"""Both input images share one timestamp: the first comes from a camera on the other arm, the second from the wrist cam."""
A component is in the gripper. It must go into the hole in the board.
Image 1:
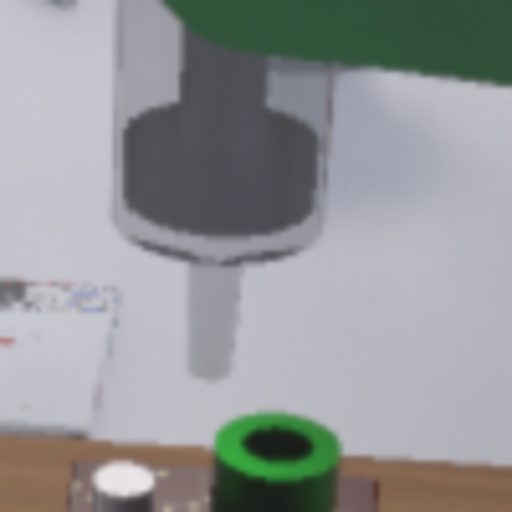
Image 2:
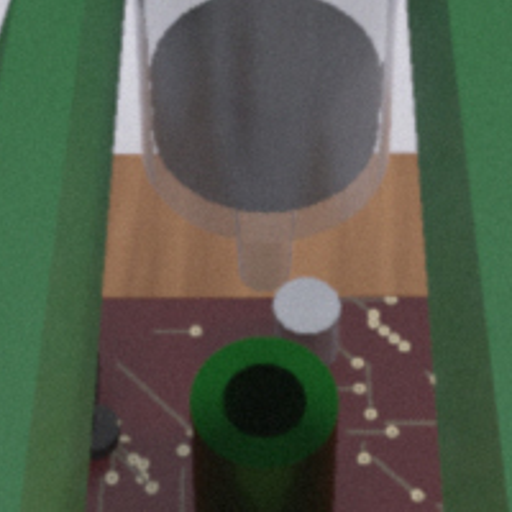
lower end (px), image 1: (209, 369)
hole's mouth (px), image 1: (278, 444)
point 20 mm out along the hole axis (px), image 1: (291, 261)
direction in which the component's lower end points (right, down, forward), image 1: [-0.01, 0.80, 0.60]
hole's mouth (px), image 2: (264, 400)
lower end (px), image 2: (264, 270)
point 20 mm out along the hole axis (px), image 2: (264, 246)
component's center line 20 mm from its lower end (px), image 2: (265, 107)
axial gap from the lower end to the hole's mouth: 8 mm
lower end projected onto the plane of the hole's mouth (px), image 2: (264, 327)
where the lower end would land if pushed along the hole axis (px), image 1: (205, 439)
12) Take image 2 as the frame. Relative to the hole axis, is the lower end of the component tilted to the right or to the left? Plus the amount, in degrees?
0°
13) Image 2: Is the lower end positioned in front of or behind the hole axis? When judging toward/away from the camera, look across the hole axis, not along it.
behind
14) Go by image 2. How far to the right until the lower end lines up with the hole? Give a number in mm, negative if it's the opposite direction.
0
